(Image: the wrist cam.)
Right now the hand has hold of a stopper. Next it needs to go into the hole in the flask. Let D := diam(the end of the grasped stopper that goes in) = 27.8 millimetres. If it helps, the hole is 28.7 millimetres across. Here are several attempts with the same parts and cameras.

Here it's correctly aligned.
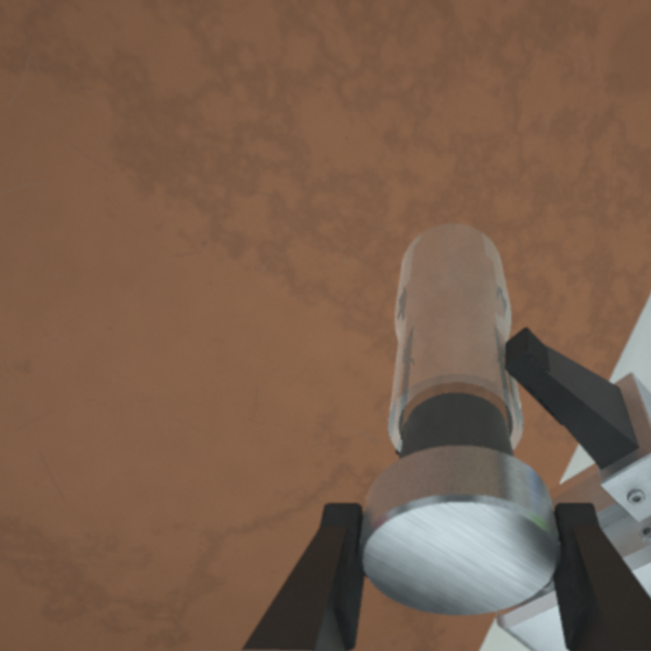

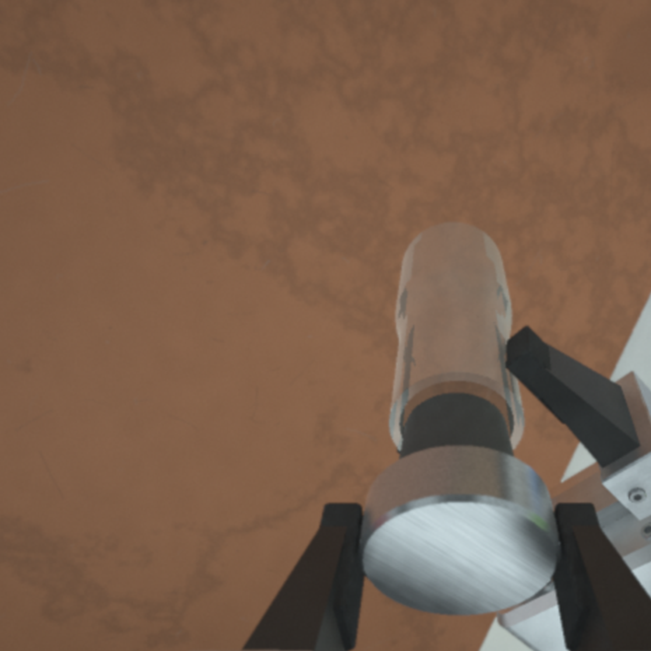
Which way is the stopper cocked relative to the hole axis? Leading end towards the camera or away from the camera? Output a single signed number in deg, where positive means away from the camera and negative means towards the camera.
0.0
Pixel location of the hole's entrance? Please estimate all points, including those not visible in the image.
[456, 426]

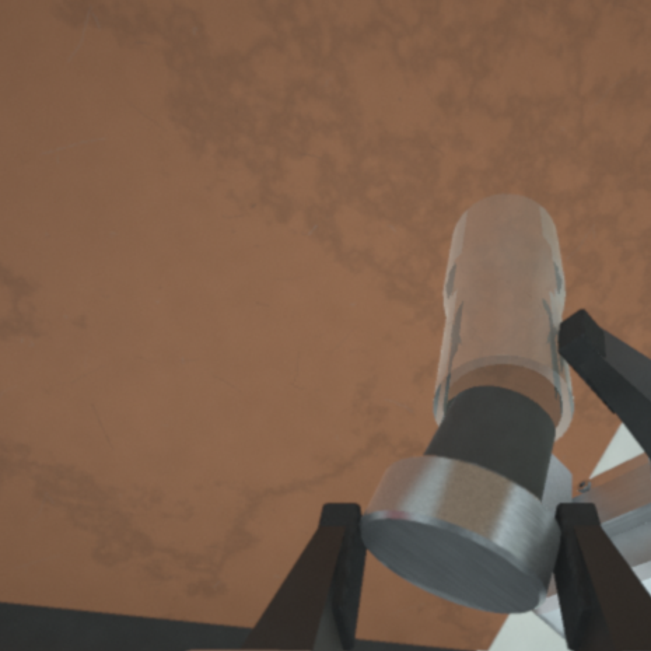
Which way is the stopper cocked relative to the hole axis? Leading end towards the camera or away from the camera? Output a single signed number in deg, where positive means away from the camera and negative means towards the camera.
-8.6
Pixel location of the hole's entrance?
[502, 411]

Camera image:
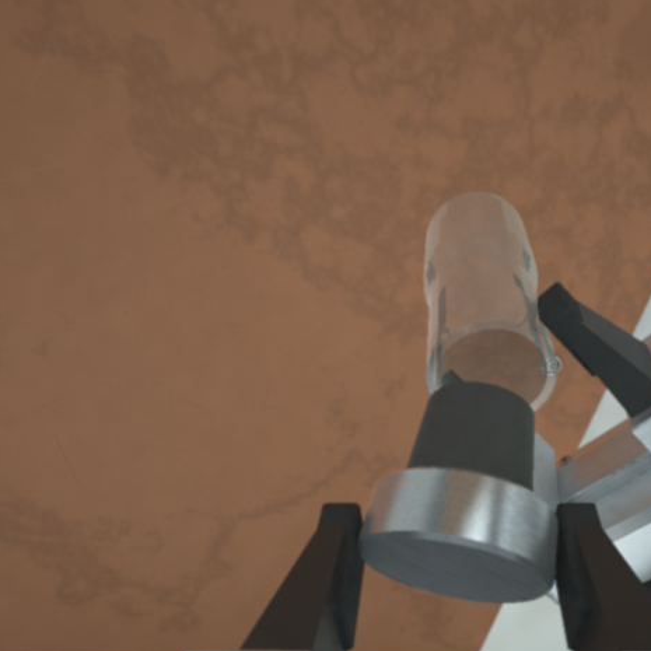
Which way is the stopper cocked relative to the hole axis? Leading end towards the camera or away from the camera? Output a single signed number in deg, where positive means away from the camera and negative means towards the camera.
-15.7
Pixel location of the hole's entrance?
[491, 377]
